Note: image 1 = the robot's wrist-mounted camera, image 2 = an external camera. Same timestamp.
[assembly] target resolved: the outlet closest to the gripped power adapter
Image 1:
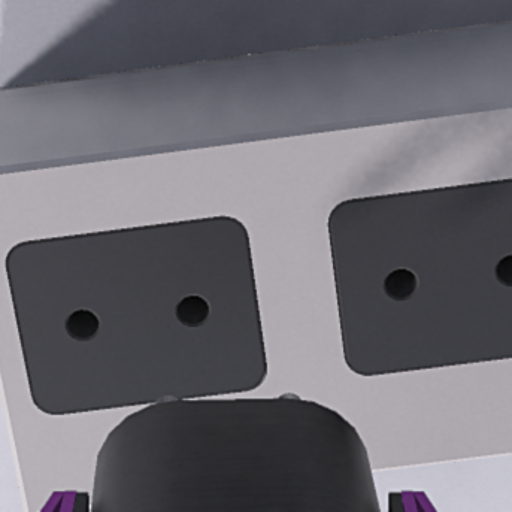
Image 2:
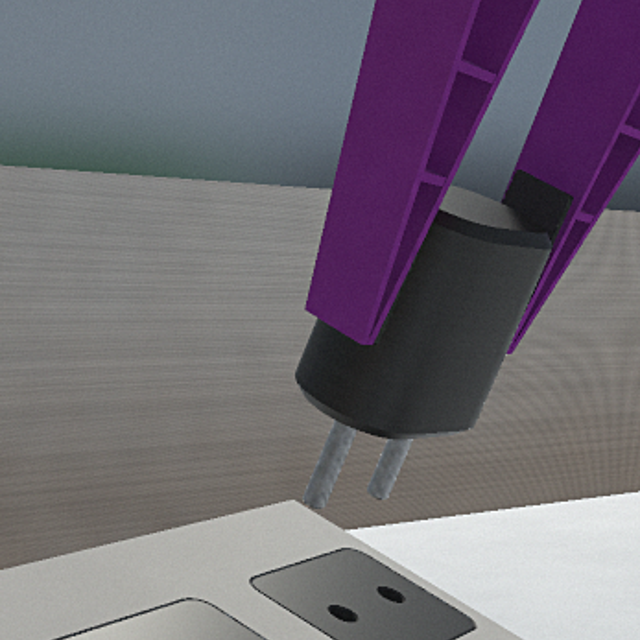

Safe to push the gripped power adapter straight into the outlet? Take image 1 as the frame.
Not yet. Twist the gripped power adapter 8° counterclockwise, as seen from its back end. Shift the gripped power adapter 15.5 mm left and 3.6 mm toward the camera. Then slide it straight in.
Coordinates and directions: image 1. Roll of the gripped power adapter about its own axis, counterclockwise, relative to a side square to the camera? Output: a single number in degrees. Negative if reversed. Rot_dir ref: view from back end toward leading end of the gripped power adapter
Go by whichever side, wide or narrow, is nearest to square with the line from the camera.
-3
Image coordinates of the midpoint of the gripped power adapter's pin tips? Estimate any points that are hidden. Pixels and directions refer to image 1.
x=228, y=404
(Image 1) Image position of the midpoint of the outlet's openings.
x=138, y=317
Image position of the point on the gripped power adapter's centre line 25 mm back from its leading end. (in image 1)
x=233, y=496
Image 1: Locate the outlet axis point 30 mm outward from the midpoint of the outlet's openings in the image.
x=126, y=408
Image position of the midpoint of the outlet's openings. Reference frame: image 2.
x=368, y=603
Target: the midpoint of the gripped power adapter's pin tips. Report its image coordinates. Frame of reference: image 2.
x=345, y=499
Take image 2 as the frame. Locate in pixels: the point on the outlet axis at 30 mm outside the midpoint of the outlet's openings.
x=429, y=465
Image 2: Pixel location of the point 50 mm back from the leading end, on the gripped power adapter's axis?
x=451, y=250
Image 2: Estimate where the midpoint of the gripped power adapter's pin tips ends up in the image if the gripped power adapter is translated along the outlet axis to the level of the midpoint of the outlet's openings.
x=301, y=601
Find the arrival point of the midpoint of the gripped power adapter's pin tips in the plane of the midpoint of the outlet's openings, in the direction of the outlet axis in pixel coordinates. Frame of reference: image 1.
x=227, y=341
